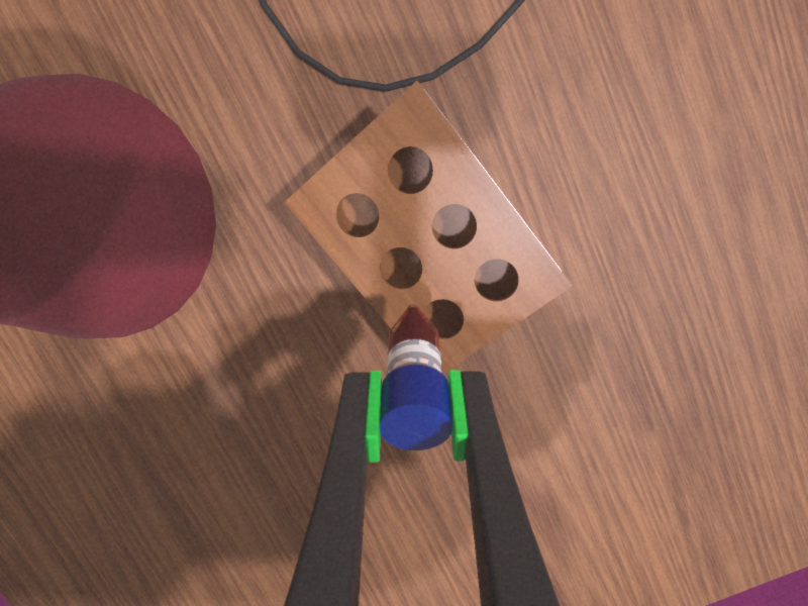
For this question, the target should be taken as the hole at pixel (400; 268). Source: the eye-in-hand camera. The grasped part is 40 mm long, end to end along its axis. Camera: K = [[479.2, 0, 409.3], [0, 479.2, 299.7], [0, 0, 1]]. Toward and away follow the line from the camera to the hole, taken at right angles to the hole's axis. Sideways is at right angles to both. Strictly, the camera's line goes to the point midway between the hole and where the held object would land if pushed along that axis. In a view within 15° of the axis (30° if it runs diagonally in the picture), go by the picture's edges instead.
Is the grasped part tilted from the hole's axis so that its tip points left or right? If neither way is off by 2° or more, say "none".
left
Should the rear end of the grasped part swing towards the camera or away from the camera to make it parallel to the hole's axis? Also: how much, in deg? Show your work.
Tip at (413, 308)
30 mm back along its center line: (415, 391)
If it were straight, that would be at (397, 351)
The difference has a component of 32.2 px away from the camera
At about 4.06 px/mm, that's 32.2 / 4.06 = 7.9 mm
Its rear end leans asin(7.9 / 30) = 15° that way, so its tip points towards the camera
Final answer: 15° towards
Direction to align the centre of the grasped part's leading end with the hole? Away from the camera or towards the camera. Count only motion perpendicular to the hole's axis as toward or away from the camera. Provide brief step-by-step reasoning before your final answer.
Tip at (413, 308), hole at (400, 268)
Gap along the axis ≈ 19.5 mm
Pushed straight in, it lands at (420, 290)
Its miss has a component of 10.7 px away from the camera
Scale that way ≈ 3.05 px/mm
Offset = 10.7 / 3.05 = 3.5 mm
Final answer: towards
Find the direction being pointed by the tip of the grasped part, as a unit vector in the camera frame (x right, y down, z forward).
[-0.01, -0.61, 0.79]
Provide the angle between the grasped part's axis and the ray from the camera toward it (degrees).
39
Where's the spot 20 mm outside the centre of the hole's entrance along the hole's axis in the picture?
(390, 285)
